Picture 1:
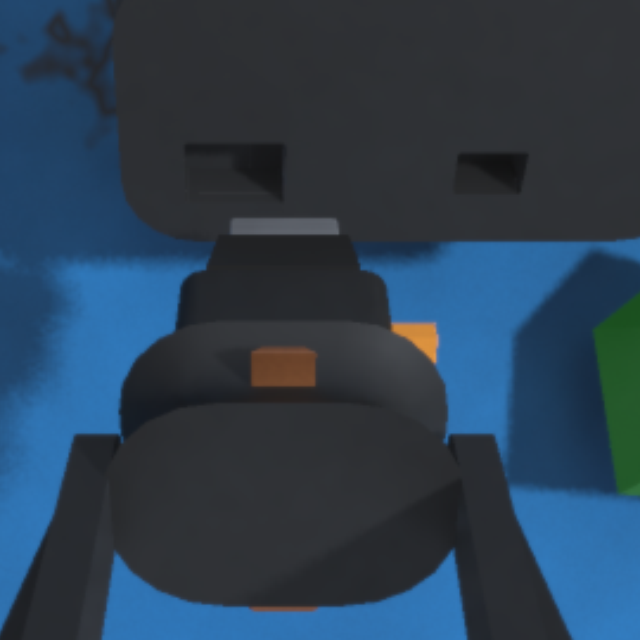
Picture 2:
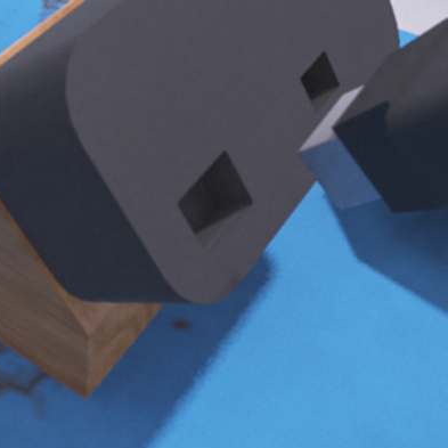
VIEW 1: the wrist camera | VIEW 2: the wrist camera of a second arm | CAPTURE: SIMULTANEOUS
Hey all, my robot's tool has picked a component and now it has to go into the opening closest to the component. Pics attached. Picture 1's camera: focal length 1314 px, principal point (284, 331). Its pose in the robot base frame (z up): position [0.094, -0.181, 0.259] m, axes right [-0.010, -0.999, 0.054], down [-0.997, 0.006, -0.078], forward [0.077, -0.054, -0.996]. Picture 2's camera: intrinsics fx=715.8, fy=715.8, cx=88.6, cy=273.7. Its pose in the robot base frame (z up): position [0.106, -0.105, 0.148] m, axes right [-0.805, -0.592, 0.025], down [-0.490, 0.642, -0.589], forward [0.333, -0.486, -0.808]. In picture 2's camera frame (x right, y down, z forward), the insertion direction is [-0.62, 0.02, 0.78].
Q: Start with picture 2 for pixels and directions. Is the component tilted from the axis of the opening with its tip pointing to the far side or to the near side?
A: far side
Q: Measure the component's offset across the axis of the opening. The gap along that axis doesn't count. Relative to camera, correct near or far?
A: Near
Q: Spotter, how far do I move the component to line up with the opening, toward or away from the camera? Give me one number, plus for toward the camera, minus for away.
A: +5 mm
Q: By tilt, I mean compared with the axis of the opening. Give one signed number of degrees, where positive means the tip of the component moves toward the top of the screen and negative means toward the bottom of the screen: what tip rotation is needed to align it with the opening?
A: 9
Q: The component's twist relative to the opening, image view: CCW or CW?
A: CCW
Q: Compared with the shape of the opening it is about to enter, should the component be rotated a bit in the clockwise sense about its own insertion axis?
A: Yes
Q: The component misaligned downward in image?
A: No
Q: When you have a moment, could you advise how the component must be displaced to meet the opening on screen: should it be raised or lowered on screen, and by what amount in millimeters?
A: Lowered, 5 mm
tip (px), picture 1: (283, 250)
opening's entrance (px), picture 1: (234, 173)
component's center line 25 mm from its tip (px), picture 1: (283, 346)
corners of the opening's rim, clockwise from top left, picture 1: (183, 143), (286, 143), (284, 203), (184, 203)
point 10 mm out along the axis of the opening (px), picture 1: (236, 214)
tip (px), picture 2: (339, 152)
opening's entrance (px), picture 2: (217, 203)
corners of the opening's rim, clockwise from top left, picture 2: (225, 148), (254, 203), (208, 259), (176, 203)
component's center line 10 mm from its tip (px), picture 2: (395, 130)
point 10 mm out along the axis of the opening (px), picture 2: (265, 197)
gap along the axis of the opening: 21 mm
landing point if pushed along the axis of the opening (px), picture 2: (231, 170)
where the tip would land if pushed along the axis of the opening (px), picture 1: (278, 163)
